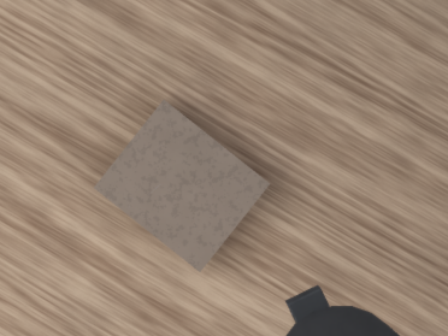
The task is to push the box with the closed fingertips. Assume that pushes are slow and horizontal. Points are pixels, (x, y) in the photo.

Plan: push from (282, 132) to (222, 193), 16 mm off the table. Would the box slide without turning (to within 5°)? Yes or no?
No
